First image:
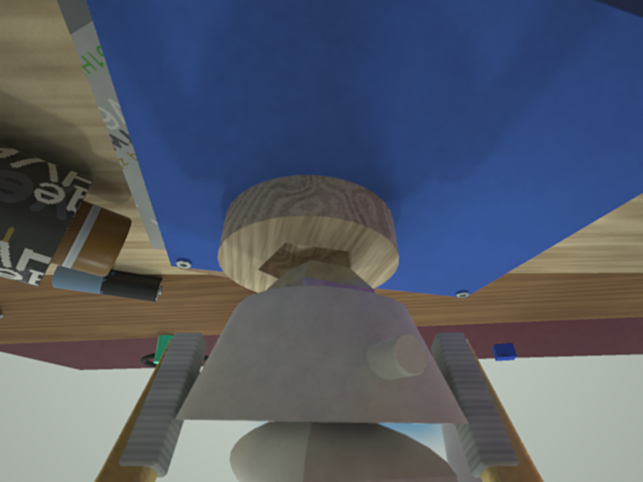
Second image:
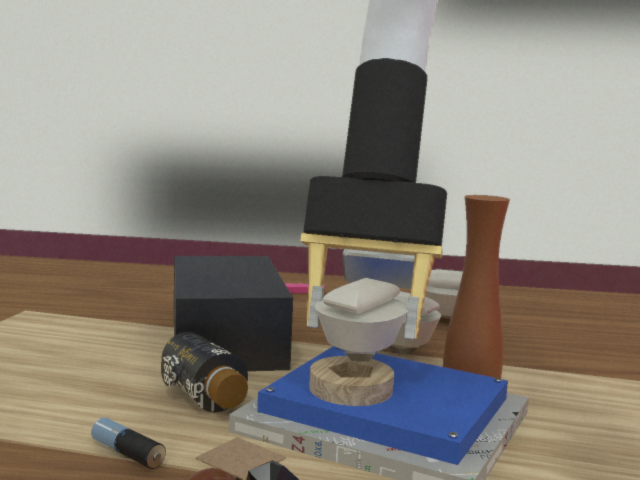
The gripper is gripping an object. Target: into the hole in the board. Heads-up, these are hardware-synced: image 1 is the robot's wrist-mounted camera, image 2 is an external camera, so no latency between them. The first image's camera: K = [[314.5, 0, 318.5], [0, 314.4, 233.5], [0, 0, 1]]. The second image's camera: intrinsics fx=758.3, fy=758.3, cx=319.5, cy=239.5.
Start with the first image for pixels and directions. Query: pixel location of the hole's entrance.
(308, 268)
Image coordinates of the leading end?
(318, 274)
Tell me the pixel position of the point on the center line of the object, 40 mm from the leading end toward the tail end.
(316, 459)
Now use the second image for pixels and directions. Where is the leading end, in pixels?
(359, 357)
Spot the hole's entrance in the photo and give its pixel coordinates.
(352, 370)
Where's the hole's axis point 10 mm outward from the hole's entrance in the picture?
(352, 355)
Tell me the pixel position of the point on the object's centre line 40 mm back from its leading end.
(362, 297)
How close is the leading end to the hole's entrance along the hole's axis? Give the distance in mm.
6 mm
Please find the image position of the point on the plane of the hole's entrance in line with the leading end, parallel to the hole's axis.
(359, 366)
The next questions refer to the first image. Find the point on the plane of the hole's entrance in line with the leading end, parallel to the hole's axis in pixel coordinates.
(318, 254)
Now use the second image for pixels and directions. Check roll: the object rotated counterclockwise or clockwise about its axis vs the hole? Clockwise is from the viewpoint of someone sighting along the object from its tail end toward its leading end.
Clockwise
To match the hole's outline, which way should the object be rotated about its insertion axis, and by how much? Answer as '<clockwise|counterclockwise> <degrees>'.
counterclockwise 10
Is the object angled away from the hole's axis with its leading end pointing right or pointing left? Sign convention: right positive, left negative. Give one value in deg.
1
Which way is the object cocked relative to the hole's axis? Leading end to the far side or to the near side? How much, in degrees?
Far side, 2 deg
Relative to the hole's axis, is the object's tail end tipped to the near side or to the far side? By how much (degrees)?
Near side, 2 deg
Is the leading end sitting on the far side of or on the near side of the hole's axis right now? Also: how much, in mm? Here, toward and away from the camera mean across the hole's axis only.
Far side, 8 mm
